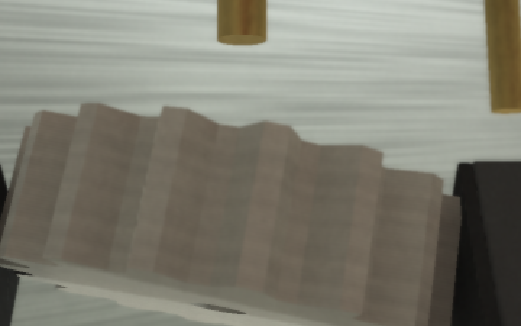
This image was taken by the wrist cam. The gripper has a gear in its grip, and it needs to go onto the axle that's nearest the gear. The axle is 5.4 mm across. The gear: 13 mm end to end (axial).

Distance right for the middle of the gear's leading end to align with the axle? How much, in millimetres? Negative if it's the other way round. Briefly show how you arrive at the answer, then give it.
Leading end at (242, 173), axle at (241, 40)
Gap along the axis ≈ 14.6 mm
Pushed straight on, it lands at (243, 33)
Its miss has a component of 1.6 px right
Scale that way ≈ 9.32 px/mm
Offset = 1.6 / 9.32 = 0.2 mm
=> -0.2

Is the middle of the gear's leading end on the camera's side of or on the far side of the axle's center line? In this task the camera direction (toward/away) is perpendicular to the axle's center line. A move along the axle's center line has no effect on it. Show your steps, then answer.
Leading end at (242, 173), axle at (241, 40)
Gap along the axis ≈ 14.6 mm
Pushed straight on, it lands at (243, 33)
Its miss has a component of 6.5 px towards the camera
Scale that way ≈ 2.14 px/mm
Offset = 6.5 / 2.14 = 3.0 mm
=> Camera's side

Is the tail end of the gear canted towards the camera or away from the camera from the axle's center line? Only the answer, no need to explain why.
Towards

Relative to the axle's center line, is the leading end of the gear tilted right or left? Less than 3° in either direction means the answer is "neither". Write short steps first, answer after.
Leading end at (242, 173)
10 mm back along its center line: (224, 272)
If it were straight, that would be at (242, 274)
The difference has a component of 17.7 px left
At about 10.1 px/mm, that's 17.7 / 10.1 = 1.8 mm
Its tail end leans asin(1.8 / 10) = 10° that way, so its leading end points right
=> Right

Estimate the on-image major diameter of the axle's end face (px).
50

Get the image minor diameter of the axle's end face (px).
11

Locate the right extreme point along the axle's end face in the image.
(266, 40)

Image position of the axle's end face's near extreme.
(241, 34)

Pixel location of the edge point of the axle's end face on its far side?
(241, 45)

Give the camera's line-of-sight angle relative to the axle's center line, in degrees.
77

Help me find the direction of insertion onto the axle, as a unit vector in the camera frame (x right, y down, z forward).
[0.00, -0.96, 0.28]

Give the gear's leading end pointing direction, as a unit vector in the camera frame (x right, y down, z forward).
[0.17, -0.91, 0.37]
